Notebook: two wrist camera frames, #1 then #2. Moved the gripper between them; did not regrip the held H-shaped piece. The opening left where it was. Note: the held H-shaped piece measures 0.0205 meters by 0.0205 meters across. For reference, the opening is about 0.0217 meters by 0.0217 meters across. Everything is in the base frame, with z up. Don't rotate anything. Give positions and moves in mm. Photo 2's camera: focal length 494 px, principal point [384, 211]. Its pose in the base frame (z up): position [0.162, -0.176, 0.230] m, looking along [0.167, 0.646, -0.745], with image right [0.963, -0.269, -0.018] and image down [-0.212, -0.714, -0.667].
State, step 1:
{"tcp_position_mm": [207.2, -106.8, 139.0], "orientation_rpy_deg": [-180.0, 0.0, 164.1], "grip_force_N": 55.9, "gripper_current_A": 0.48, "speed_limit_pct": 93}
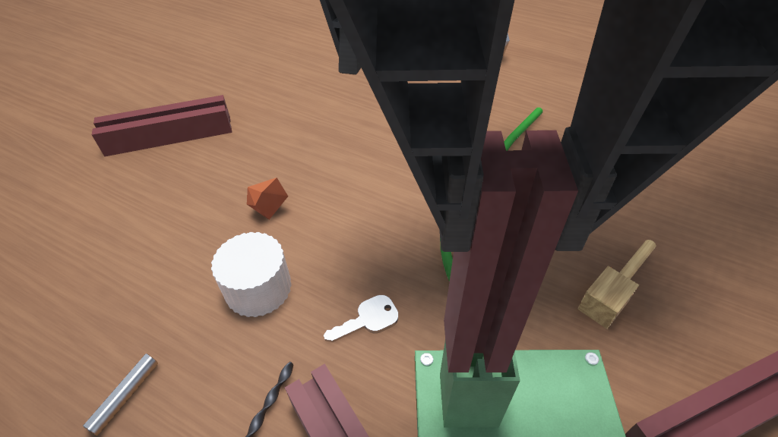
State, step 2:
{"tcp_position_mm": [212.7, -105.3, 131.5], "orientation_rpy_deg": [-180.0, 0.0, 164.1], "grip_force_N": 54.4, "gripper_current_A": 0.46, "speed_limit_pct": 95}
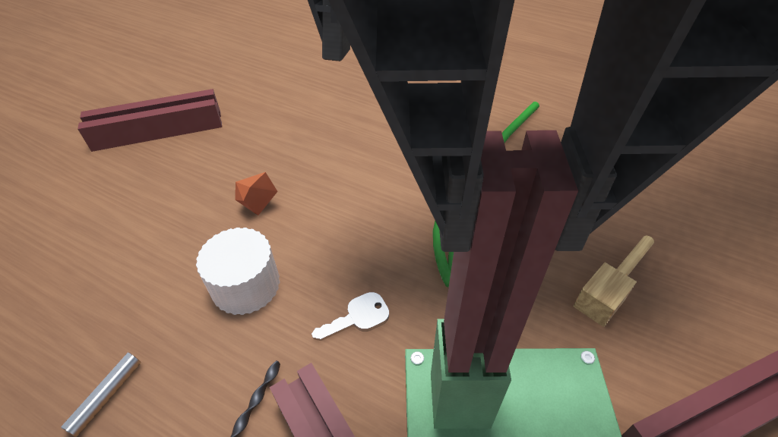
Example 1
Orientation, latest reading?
[-180.0, 0.0, 164.1]
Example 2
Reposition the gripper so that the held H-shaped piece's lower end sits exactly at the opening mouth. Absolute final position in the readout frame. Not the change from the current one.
[212.5, -105.3, 129.6]
